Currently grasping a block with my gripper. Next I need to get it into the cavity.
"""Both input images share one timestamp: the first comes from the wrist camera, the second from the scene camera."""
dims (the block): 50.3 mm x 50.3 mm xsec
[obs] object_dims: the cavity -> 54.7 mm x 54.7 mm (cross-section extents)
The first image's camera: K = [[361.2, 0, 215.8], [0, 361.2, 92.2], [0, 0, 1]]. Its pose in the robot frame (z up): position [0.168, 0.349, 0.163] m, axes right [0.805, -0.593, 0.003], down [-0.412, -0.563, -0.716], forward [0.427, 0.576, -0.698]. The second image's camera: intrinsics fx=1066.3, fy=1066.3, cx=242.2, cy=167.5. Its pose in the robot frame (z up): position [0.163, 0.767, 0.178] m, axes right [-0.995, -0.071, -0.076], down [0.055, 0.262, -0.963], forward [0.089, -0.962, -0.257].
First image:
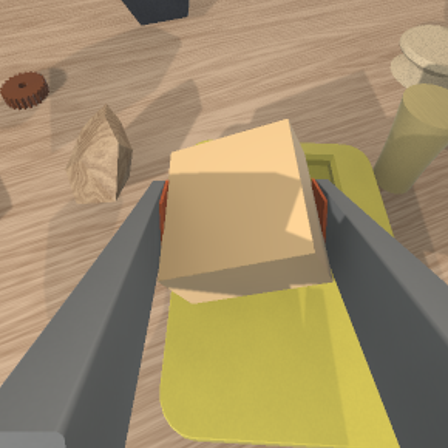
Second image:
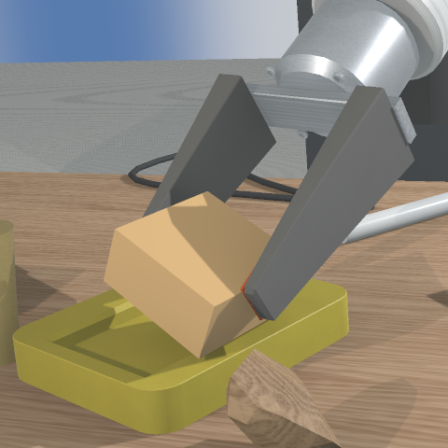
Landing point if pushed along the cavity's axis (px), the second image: [199, 324]
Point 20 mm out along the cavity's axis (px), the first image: [285, 182]
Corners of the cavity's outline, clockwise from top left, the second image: [49, 338], [155, 292], [252, 320], [145, 374]
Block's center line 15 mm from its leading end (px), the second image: [205, 264]
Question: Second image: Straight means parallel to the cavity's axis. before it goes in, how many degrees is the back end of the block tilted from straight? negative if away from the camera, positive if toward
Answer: +18.6°
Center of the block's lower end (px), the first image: [252, 223]
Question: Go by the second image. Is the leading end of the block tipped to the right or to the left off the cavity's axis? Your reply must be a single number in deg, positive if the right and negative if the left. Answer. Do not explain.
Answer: -16.2
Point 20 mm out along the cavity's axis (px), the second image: [145, 280]
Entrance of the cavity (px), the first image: [279, 207]
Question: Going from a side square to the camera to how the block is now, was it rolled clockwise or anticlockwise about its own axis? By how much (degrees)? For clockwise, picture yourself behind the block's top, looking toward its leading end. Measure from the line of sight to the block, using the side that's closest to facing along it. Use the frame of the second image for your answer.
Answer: 33.8° clockwise
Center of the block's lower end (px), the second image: [196, 295]
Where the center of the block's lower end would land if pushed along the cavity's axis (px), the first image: [250, 236]
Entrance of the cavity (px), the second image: [150, 329]
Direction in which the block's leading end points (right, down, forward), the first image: [0.41, 0.66, 0.63]
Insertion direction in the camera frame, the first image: [0.00, 0.72, 0.70]
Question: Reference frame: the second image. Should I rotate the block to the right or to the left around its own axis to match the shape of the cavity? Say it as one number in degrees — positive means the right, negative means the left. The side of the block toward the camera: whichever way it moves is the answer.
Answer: -2.8
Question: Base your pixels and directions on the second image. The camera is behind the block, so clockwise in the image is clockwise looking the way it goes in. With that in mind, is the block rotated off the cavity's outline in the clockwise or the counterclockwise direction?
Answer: It's rotated off in the counterclockwise direction.
